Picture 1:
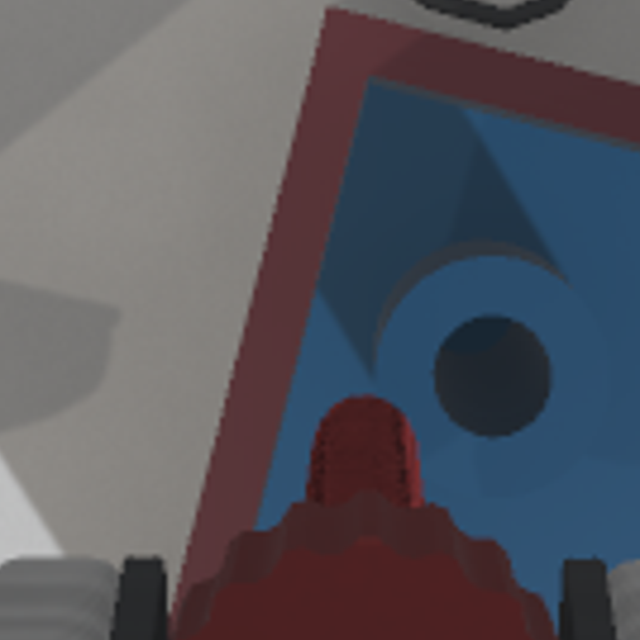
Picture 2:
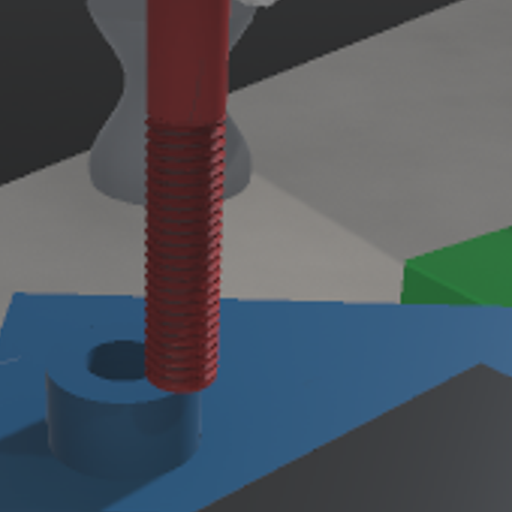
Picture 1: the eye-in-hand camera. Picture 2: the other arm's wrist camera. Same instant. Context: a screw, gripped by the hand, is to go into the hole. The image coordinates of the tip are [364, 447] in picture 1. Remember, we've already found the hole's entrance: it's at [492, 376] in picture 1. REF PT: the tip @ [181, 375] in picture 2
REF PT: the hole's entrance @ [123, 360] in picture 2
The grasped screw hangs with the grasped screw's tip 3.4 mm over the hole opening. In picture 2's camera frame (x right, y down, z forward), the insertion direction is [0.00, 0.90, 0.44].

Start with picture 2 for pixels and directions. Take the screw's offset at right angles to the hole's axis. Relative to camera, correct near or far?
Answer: Far
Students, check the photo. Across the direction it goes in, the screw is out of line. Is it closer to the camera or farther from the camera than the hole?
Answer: Closer
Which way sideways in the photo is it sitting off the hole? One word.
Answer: right
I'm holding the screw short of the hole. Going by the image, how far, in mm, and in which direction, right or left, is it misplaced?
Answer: 6 mm, right
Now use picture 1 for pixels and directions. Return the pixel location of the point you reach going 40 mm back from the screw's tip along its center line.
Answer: [363, 632]
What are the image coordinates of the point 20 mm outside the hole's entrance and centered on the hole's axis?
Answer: [515, 436]
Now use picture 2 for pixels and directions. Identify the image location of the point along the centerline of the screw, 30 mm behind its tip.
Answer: [185, 107]
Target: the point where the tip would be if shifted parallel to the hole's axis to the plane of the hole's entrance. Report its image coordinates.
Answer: [180, 402]
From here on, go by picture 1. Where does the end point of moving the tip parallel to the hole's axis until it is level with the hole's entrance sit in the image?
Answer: [364, 436]
